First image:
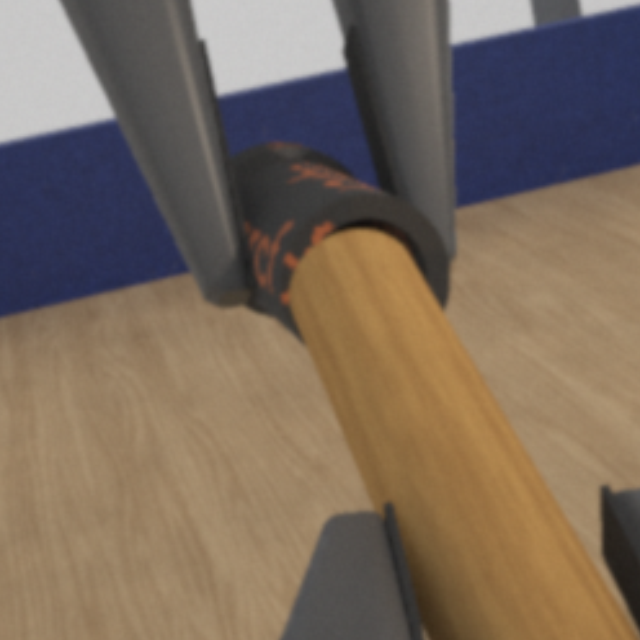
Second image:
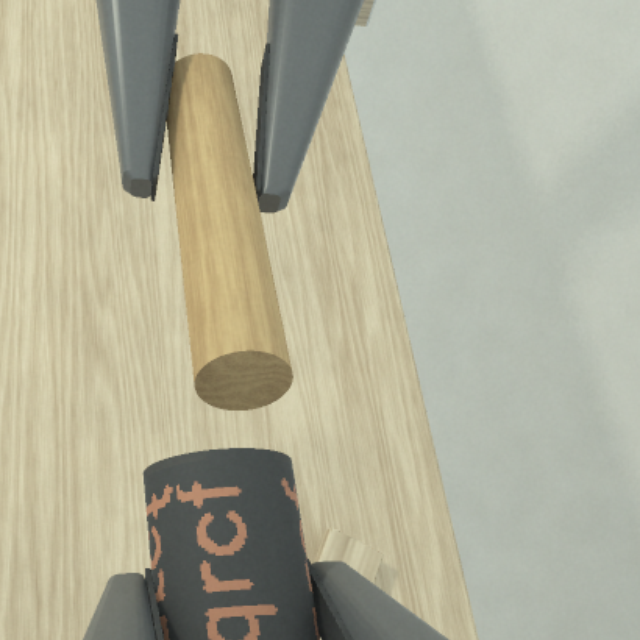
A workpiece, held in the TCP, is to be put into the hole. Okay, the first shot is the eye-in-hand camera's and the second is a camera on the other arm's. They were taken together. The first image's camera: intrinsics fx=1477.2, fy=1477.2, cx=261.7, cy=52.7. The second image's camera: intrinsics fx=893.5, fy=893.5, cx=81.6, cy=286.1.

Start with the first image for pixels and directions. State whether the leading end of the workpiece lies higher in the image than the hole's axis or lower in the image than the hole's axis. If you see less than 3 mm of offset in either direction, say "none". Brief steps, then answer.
Leading end at (353, 287), hole at (367, 281)
Gap along the axis ≈ 9.6 mm
Pushed straight in, it lands at (324, 268)
Its miss has a component of 14.8 px up in the image
Scale that way ≈ 10.45 px/mm
Offset = 14.8 / 10.45 = 1.4 mm
Answer: none
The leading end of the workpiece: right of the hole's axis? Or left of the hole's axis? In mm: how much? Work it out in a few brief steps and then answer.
Leading end at (353, 287), hole at (367, 281)
Gap along the axis ≈ 9.6 mm
Pushed straight in, it lands at (324, 268)
Its miss has a component of 42.9 px left
Scale that way ≈ 10.13 px/mm
Offset = 42.9 / 10.13 = 4.2 mm
Answer: Left, 4.2 mm
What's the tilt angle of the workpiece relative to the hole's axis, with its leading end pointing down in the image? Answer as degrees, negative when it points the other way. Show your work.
Leading end at (353, 287)
30 mm back along its center line: (459, 499)
If it were straight, that would be at (476, 371)
The difference has a component of 134.2 px down in the image
At about 14.31 px/mm, that's 134.2 / 14.31 = 9.4 mm
Its rear end leans asin(9.4 / 30) = 18° that way, so its leading end points up in the image
Answer: -18
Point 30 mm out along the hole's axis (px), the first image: (483, 355)
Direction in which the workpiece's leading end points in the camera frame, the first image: [-0.19, -0.35, 0.92]
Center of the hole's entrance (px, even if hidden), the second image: (216, 468)
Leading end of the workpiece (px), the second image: (243, 381)
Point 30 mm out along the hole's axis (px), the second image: (189, 239)
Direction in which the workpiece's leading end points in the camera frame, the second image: [0.00, 0.72, -0.69]
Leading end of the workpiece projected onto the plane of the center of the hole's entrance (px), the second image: (254, 462)
